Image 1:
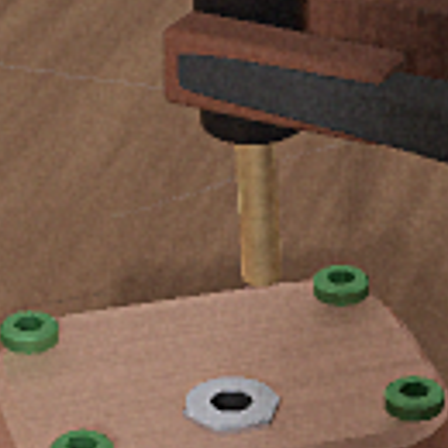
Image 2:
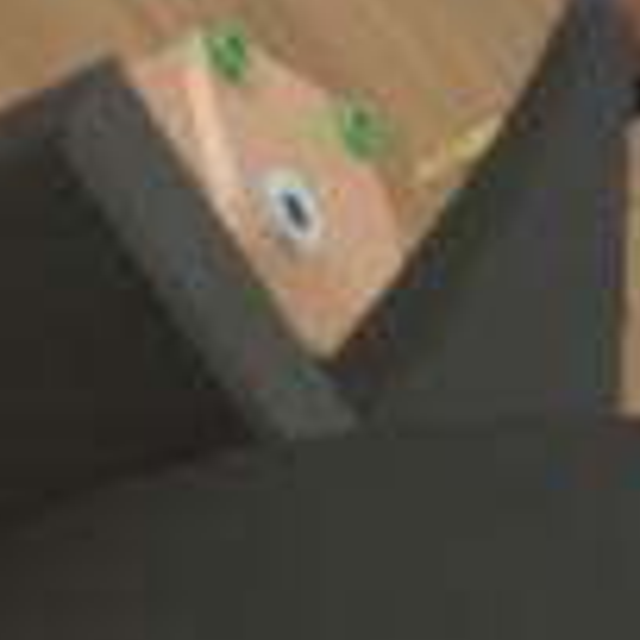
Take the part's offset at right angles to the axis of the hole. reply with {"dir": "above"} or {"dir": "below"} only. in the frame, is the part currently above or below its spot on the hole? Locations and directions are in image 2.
{"dir": "below"}
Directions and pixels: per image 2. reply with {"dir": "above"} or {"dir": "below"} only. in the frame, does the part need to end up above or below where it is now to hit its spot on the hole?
{"dir": "above"}
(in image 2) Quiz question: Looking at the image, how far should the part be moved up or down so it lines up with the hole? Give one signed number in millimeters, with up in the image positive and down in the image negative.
+4 mm
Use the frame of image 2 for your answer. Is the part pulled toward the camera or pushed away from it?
pulled
